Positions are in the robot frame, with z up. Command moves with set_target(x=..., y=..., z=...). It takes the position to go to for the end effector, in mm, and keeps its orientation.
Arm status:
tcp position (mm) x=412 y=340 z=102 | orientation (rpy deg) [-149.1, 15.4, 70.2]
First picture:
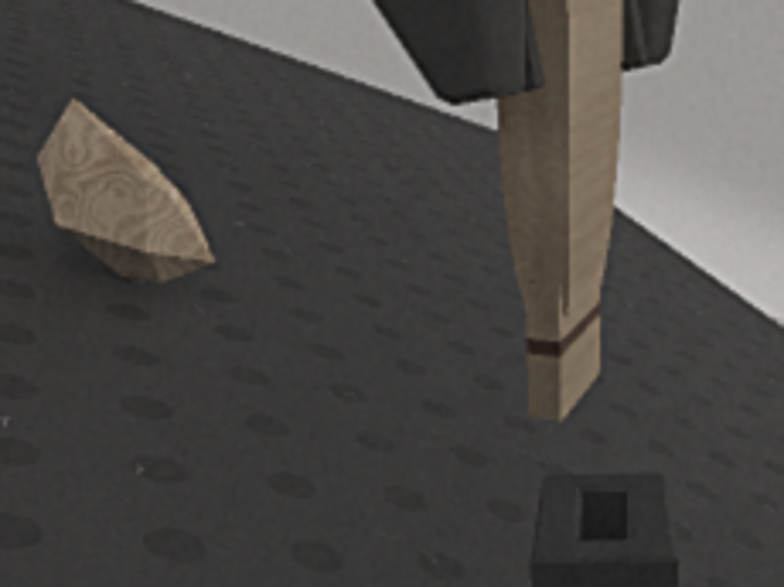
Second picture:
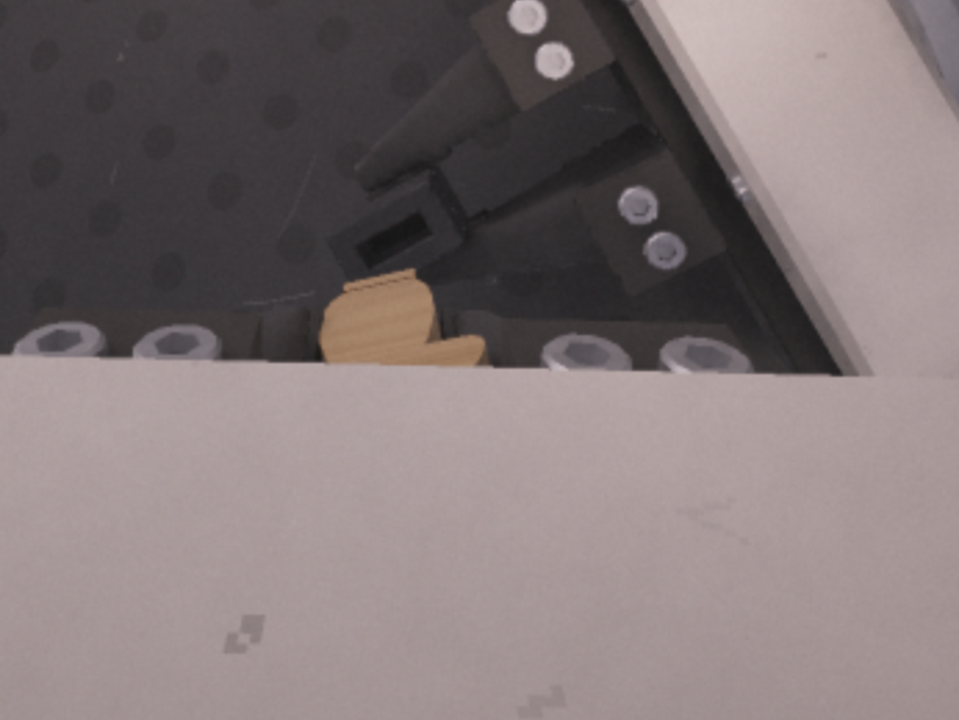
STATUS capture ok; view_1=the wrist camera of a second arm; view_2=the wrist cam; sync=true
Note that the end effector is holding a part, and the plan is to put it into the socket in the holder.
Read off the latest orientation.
[-149.1, 15.4, 70.2]
